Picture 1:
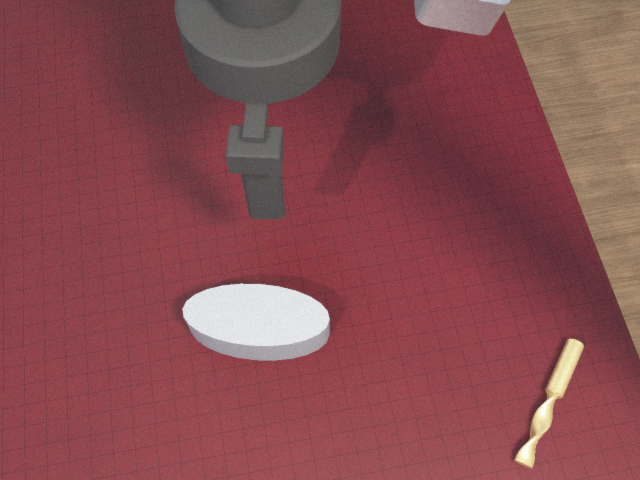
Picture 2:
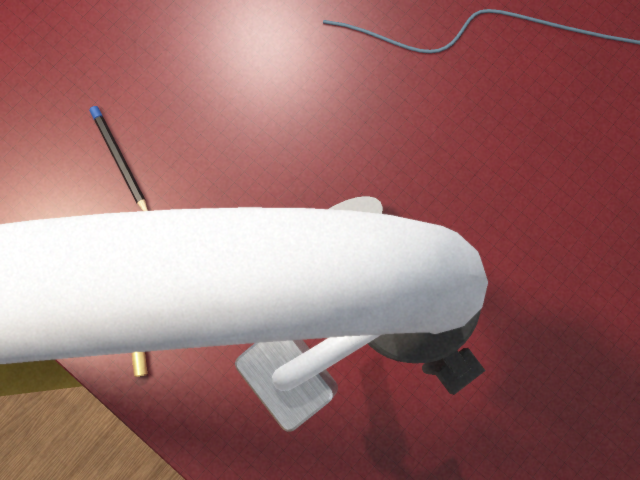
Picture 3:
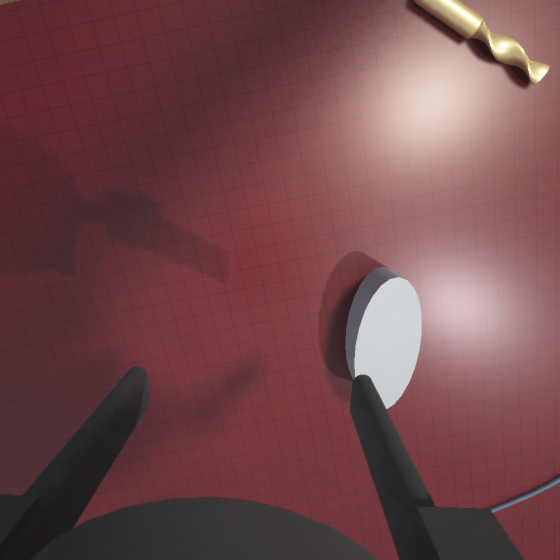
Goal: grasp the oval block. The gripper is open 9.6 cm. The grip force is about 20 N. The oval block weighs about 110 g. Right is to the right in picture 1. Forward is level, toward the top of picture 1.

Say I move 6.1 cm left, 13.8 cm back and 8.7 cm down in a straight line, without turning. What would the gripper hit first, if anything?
The oval block
